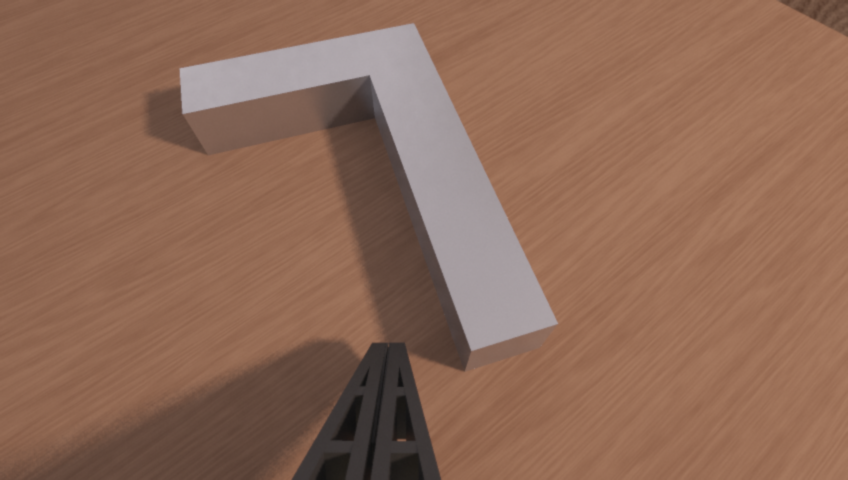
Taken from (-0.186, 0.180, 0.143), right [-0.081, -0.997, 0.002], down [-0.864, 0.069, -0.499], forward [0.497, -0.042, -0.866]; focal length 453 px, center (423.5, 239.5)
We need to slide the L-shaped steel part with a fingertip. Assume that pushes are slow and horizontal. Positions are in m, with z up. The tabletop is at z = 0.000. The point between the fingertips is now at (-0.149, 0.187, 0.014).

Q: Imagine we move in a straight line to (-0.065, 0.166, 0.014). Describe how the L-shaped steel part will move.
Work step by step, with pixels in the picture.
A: The push goes from (388, 356) to (435, 132).
In the picture, it goes mostly up.
The center of mass is at (380, 143). Projected to the push's height, it's at (379, 138).
The push's line passes right of the center of mass.
Pushing up, right of the center of mass, turns it counterclockwise.
Answer: It slides, and turns counterclockwise by about 20° (seen from above).
